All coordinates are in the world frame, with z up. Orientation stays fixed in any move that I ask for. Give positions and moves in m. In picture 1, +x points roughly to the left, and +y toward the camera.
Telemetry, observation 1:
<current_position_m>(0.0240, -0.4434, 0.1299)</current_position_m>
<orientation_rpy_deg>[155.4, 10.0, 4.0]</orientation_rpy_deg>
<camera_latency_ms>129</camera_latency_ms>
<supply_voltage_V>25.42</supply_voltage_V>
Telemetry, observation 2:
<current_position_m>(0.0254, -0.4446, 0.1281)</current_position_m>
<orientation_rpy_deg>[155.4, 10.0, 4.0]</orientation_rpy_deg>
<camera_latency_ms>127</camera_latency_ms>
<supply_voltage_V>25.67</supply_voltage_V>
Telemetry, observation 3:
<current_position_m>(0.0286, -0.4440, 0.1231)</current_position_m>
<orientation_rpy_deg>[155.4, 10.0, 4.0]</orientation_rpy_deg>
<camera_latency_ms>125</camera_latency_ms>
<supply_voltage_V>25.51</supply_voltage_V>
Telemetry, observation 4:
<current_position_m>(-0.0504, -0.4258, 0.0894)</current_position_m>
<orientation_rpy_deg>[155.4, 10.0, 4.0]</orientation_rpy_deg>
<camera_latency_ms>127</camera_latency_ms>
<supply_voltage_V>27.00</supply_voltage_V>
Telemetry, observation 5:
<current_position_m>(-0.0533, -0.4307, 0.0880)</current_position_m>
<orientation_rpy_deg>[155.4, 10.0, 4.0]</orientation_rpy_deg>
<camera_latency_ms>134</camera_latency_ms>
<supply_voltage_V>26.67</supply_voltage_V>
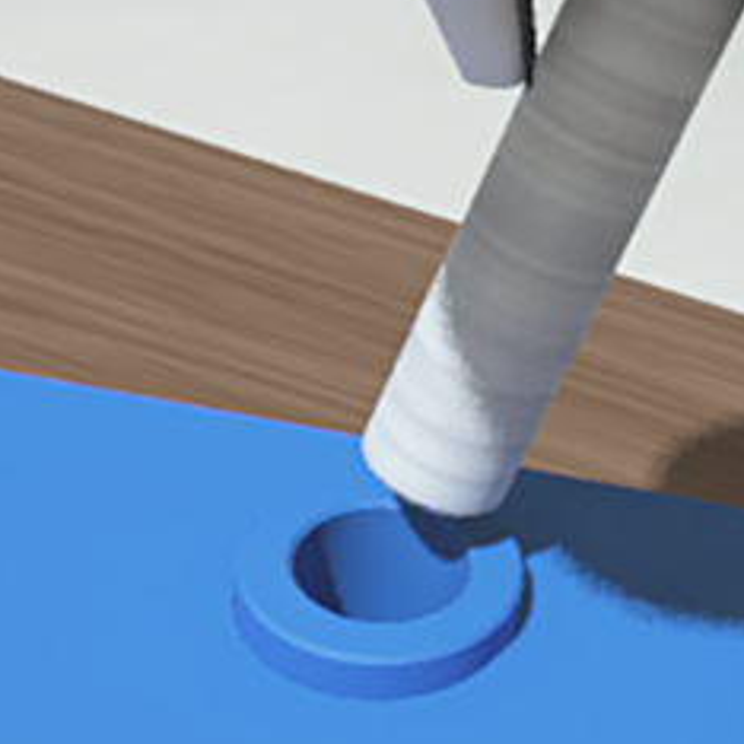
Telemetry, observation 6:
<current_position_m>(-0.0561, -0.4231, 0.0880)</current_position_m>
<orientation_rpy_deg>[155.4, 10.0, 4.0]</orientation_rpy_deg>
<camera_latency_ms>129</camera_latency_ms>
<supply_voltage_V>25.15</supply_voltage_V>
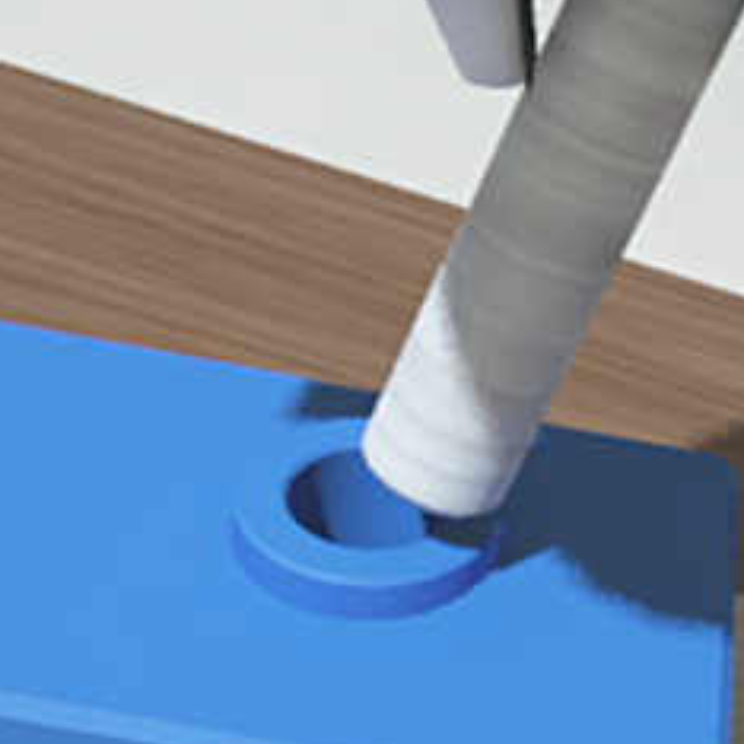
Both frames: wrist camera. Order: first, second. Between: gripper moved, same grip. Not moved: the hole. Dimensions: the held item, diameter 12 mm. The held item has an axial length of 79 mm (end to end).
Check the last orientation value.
[155.4, 10.0, 4.0]
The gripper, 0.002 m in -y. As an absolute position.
(-0.0561, -0.4251, 0.0880)
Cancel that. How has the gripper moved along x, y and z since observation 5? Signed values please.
(-0.0028, 0.0076, 0.0000)
